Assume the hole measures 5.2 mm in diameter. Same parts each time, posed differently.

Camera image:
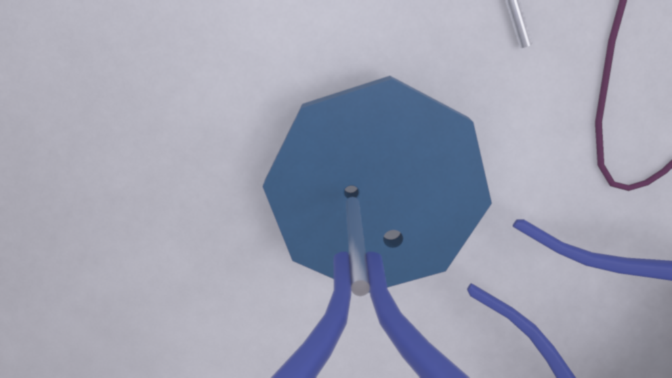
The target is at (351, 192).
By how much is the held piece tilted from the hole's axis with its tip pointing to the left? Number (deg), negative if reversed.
0.0
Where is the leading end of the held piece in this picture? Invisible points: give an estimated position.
(352, 203)

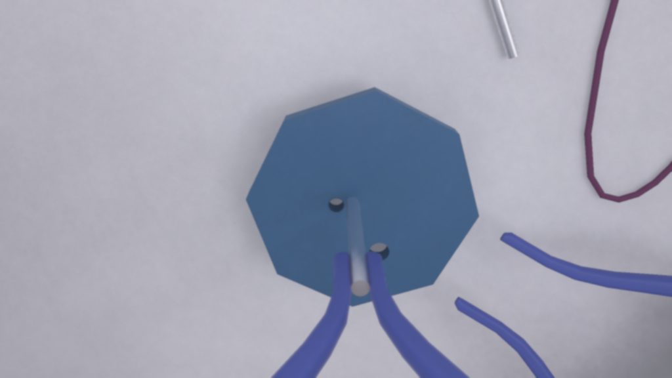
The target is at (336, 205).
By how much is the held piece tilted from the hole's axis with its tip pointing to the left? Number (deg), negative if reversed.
0.0
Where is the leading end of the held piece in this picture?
(352, 203)

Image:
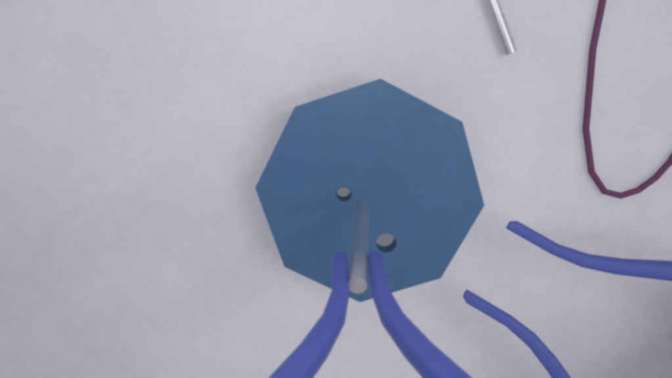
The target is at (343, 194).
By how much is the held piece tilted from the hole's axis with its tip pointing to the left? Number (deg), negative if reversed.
-4.6
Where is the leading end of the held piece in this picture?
(362, 207)

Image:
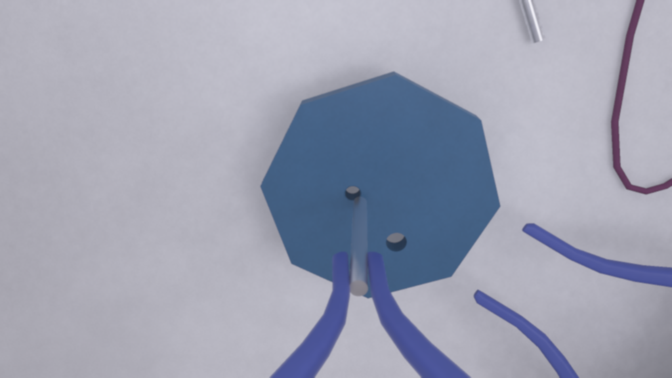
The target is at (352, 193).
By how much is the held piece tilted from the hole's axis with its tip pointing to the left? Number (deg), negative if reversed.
-1.9
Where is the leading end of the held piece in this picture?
(360, 202)

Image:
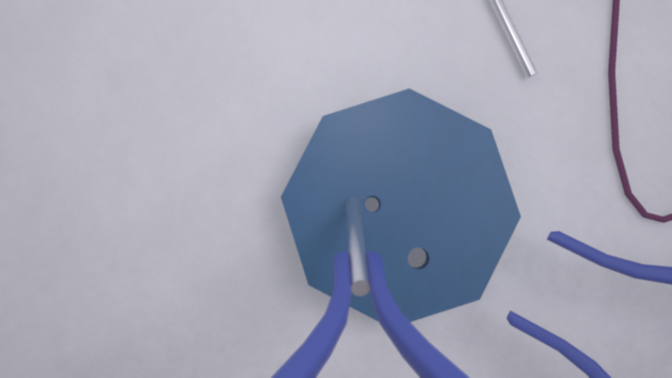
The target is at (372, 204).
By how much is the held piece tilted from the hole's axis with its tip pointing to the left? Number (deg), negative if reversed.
1.1
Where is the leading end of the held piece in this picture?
(352, 203)

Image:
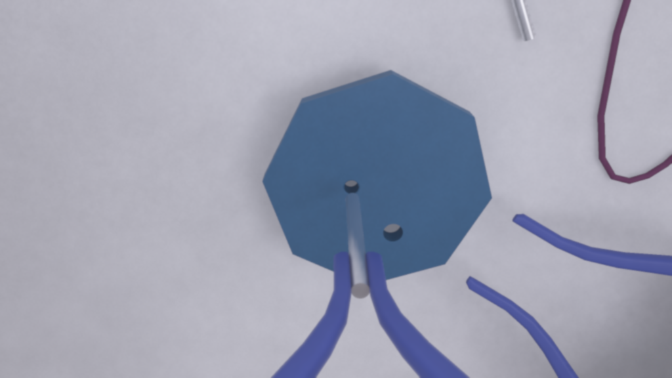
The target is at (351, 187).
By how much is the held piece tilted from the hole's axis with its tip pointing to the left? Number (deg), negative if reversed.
0.1
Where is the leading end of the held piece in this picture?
(352, 199)

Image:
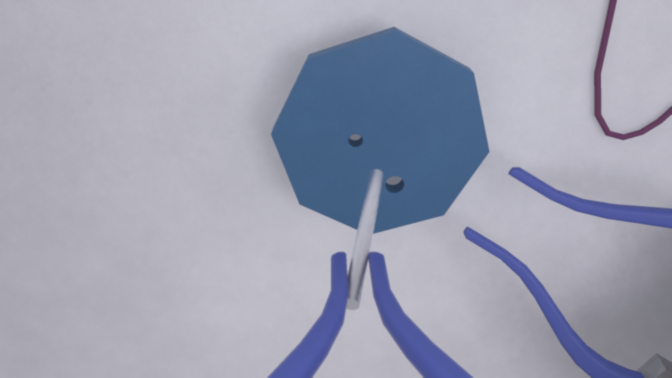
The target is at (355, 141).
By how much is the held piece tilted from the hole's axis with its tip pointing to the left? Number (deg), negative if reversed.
-11.4
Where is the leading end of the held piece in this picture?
(376, 174)

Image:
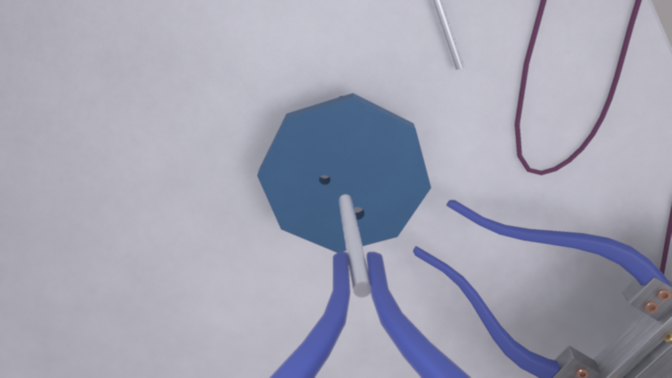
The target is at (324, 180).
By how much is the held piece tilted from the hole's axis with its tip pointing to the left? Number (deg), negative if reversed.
3.2
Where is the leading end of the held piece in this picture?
(345, 200)
